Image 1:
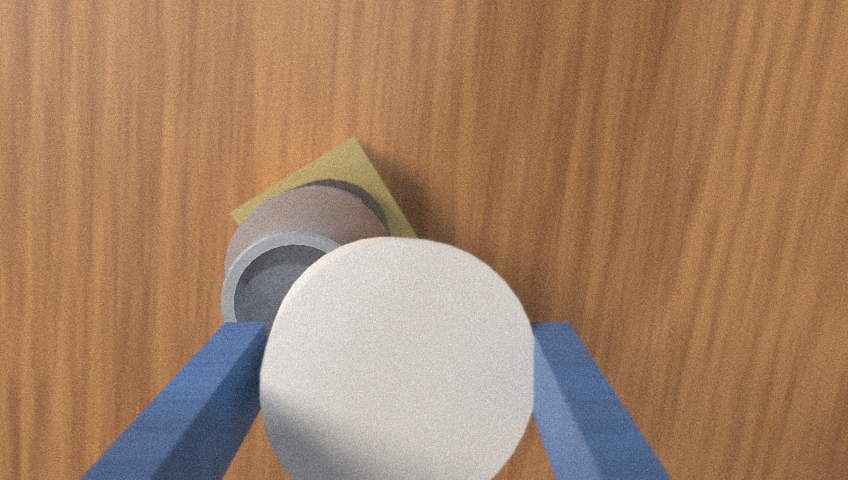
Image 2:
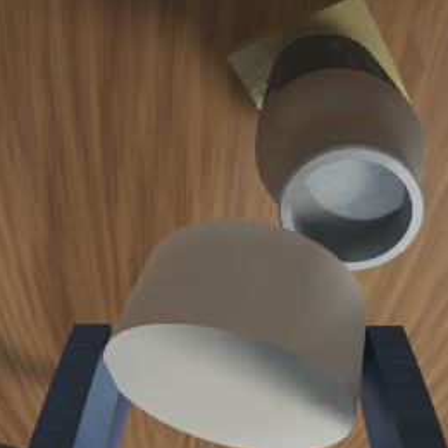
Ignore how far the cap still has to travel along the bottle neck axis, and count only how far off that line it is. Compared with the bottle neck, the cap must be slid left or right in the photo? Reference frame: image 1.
Left

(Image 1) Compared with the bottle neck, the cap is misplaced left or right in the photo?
Right

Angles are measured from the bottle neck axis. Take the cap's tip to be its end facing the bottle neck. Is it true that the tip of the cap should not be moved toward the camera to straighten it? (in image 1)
No

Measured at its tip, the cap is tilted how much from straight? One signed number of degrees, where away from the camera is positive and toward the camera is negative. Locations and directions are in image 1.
+9.2°

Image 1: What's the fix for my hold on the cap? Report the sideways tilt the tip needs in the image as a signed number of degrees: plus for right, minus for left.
5.6°

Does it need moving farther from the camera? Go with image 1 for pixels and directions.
Yes.
